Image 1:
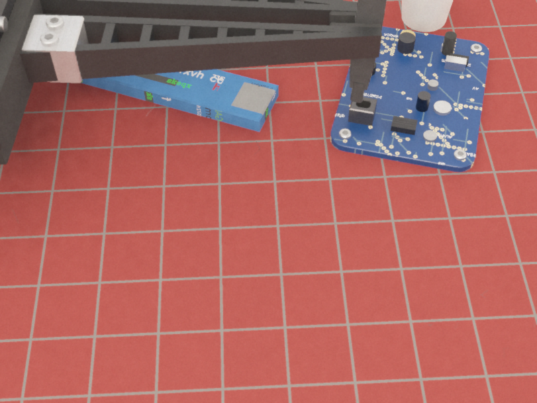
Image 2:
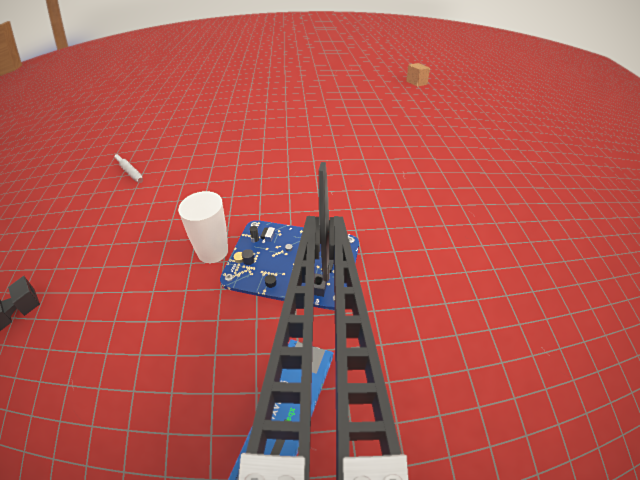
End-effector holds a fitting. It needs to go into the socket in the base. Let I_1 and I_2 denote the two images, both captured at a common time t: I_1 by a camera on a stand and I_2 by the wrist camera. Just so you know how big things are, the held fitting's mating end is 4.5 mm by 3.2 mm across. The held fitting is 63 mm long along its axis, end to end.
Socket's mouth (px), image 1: (363, 103)
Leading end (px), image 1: (356, 99)
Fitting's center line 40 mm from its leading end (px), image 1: (371, 7)
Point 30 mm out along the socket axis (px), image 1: (370, 41)
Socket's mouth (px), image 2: (318, 280)
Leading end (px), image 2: (326, 278)
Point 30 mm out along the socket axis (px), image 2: (319, 238)
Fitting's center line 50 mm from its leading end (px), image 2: (323, 193)
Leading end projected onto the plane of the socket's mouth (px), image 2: (325, 285)
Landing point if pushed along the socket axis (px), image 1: (355, 110)
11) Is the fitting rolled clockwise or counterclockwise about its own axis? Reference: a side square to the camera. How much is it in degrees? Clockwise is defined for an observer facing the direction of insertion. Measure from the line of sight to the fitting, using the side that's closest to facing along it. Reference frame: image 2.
Can't tell exactly from this view: probably between 34 degrees clockwise and 0 degrees. A closer look or another angle would help.
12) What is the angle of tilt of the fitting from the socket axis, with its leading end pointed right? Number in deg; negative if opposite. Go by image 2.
3
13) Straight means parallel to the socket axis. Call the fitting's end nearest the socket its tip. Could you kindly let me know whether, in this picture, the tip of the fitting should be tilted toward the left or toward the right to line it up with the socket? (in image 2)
The tip should be tilted toward the left.
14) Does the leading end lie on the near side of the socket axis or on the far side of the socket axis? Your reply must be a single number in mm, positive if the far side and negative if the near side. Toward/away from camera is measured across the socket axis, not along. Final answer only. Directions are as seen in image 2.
-3
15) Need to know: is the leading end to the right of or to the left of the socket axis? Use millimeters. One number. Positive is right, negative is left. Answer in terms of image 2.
4
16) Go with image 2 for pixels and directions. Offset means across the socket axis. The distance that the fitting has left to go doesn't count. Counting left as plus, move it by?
4 mm
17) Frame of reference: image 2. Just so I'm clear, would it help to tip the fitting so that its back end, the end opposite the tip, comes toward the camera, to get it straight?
Yes
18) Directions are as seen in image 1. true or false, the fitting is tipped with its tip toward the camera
true
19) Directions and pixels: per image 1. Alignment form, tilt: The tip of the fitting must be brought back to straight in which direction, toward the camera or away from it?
The tip must be brought back 3° away from the camera.
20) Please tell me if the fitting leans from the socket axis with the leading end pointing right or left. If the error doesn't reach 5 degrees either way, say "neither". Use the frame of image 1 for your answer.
neither
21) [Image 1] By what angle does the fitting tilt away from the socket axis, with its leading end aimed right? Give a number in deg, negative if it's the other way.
-2
